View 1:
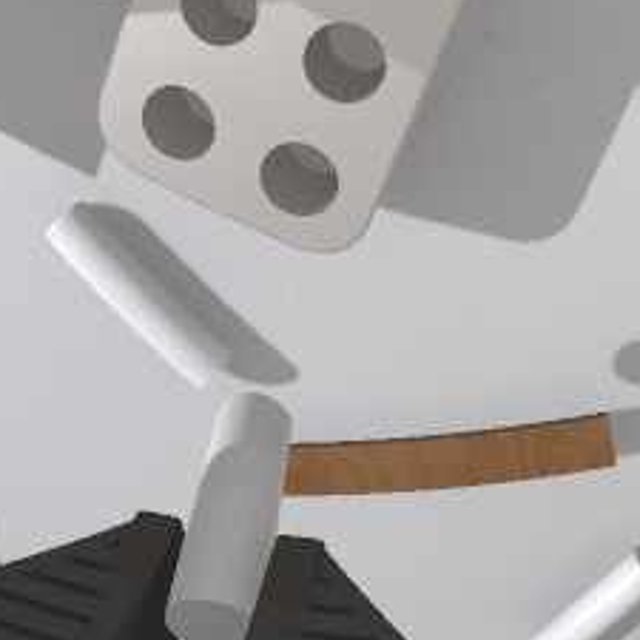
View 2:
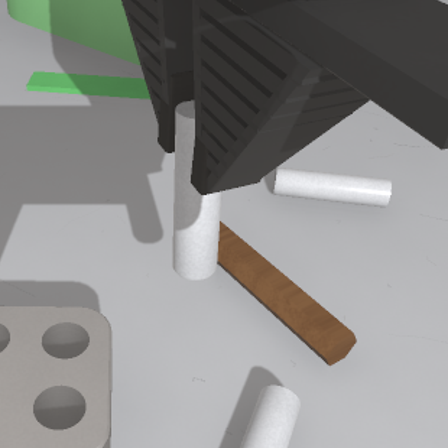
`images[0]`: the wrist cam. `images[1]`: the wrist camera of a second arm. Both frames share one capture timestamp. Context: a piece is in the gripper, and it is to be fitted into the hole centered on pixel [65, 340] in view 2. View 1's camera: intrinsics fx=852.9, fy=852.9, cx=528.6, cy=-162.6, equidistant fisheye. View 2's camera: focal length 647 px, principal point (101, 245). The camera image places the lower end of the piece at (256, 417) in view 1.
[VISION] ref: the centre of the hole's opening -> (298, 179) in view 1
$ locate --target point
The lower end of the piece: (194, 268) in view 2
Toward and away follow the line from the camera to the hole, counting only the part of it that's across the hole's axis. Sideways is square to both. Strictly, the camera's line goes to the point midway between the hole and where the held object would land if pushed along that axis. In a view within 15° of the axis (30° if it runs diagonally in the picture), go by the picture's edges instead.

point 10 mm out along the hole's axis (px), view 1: (283, 205)
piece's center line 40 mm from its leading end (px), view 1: (215, 617)
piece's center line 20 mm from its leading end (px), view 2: (197, 198)
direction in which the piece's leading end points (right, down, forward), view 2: [0.05, 0.82, 0.57]
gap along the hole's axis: 18.6 mm
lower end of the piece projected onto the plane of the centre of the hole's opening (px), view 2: (188, 320)
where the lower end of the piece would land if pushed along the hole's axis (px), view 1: (283, 352)
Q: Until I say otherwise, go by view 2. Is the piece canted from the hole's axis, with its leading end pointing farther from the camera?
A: no
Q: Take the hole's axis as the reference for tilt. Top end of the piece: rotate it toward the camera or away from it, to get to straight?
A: Toward
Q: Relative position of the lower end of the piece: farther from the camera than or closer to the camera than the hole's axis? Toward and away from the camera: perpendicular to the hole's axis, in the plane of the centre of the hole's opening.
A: farther
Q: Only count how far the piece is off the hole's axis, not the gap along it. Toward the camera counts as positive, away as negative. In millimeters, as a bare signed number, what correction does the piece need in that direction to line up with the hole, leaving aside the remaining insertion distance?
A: 8.4
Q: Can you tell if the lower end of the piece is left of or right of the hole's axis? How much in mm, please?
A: right, 31.9 mm
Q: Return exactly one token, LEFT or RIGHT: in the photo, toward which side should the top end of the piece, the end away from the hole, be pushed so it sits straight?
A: RIGHT
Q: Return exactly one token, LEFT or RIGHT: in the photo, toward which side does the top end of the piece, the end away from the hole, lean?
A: LEFT
